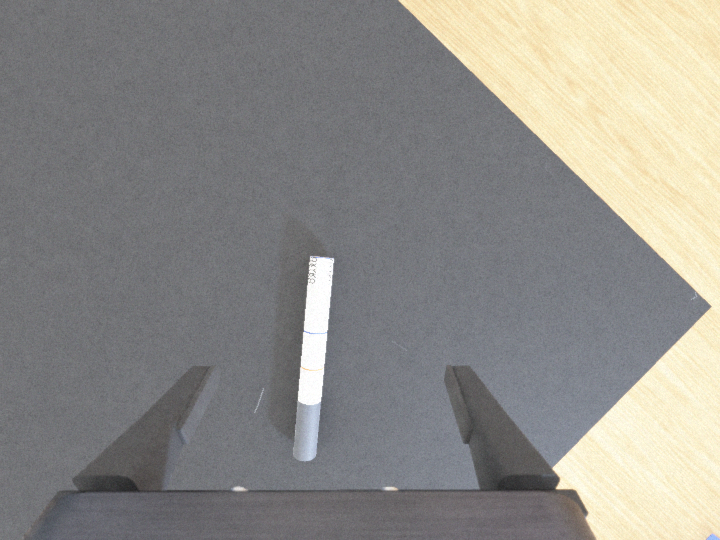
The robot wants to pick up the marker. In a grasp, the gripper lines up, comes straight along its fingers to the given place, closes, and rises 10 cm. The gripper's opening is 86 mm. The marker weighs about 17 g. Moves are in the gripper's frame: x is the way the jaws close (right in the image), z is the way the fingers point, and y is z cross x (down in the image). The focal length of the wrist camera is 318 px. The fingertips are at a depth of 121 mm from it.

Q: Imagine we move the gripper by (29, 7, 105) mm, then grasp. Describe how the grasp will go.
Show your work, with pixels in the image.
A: Open fingertips: (322, 262) and (448, 262)
Their height above the table: 9 mm
Way in: a finger hits the marker at (319, 273).
Answer: A finger hits the marker on the way in.
